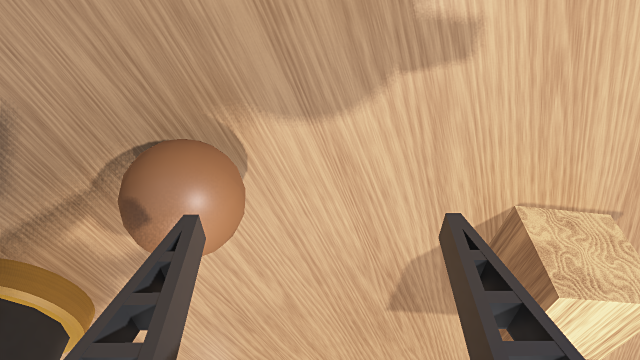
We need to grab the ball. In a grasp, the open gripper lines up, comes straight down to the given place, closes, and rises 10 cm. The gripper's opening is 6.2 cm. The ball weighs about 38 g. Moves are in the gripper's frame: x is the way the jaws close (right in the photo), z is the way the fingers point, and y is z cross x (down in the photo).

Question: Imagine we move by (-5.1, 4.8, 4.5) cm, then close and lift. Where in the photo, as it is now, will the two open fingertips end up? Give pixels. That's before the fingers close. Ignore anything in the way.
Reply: (126, 220) and (273, 220)

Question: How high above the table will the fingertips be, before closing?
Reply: 2.9 cm

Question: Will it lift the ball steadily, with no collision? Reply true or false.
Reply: true
